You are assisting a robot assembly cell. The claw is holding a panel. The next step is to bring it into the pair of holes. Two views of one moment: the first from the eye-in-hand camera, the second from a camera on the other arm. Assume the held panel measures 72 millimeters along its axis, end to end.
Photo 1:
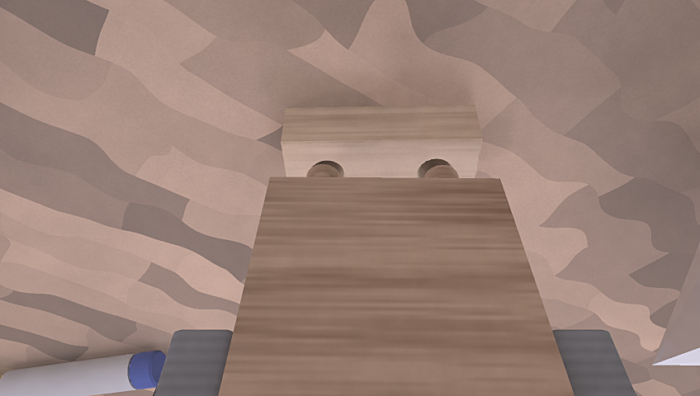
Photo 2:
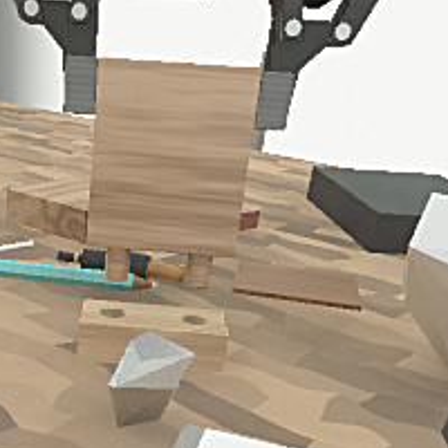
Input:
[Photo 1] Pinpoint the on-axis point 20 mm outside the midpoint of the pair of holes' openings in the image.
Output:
(383, 228)
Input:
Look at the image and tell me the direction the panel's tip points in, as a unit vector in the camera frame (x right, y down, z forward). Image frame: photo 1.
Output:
[0.01, -0.60, 0.80]
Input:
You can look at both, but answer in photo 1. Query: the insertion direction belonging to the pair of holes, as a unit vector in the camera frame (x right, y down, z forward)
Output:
[0.00, -0.72, 0.69]
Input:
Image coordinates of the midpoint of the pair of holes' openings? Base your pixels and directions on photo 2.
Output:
(153, 315)
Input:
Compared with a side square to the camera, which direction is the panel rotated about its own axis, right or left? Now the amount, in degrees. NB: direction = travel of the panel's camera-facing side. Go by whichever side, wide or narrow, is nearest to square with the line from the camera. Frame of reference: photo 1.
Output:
right, 4°
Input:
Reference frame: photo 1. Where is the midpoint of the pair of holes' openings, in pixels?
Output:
(381, 173)
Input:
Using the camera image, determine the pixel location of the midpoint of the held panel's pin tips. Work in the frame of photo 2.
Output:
(156, 283)
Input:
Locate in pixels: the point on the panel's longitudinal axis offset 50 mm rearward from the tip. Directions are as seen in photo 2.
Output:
(171, 136)
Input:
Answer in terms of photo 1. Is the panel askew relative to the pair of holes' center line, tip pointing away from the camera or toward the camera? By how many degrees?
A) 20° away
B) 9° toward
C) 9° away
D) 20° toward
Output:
C
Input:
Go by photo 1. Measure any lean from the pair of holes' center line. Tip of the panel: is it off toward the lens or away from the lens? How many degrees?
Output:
Away from the lens, 9°
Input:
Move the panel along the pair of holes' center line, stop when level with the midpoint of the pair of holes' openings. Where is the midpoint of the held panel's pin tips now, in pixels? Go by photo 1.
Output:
(381, 152)
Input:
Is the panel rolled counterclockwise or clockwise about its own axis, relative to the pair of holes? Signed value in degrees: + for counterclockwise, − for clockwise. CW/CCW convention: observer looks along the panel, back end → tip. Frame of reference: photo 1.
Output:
-1
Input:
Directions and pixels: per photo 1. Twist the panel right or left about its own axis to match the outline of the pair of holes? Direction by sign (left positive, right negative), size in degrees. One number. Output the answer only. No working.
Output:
1
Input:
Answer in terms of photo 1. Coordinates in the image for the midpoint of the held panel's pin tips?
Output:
(382, 177)
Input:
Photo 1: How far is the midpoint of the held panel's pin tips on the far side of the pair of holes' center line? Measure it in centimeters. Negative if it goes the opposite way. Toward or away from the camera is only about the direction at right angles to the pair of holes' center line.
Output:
-0.76
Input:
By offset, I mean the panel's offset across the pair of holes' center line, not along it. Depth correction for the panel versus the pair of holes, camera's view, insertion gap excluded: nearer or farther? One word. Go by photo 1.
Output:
farther
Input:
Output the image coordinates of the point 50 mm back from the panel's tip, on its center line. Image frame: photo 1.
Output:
(389, 334)
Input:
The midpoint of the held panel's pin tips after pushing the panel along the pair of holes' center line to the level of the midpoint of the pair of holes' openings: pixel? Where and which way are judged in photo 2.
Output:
(153, 308)
